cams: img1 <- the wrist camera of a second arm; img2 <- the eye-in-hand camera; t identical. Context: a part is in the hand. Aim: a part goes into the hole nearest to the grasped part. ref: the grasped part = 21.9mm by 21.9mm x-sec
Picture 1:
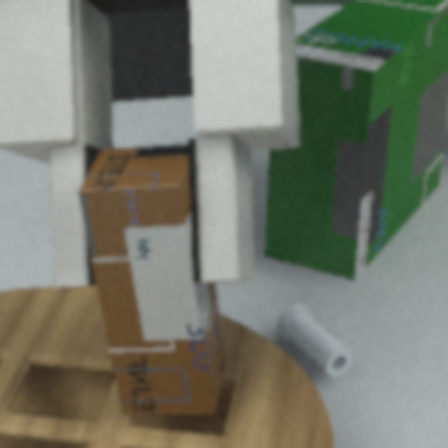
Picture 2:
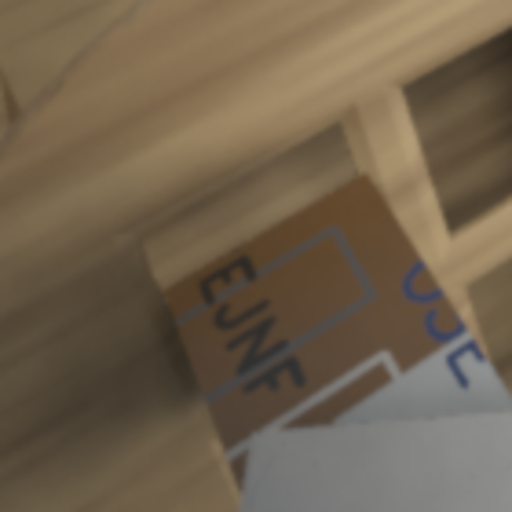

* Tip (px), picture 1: [176, 388]
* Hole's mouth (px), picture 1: [184, 400]
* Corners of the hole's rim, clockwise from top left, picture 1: [147, 369], [236, 378], [223, 433], [128, 423]
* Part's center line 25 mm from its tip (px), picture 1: [160, 299]
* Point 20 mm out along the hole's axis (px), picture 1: [184, 330]
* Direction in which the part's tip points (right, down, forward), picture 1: [0.14, 0.87, 0.46]
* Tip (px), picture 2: [293, 293]
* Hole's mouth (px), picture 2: [276, 261]
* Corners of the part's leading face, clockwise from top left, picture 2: [162, 287], [364, 169], [405, 299], [223, 415]
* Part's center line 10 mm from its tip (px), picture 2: [332, 373]
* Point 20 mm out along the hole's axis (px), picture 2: [347, 405]
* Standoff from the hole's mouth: 3.3 mm
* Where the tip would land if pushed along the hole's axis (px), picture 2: [283, 273]
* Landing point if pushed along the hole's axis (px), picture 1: [176, 399]
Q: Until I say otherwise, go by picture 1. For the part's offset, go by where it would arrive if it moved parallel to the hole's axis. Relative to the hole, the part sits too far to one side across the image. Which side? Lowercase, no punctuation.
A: left
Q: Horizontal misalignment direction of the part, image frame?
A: left
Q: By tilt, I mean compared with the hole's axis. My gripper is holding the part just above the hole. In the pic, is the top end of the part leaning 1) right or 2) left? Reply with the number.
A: 2
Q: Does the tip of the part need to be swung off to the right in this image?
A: No.
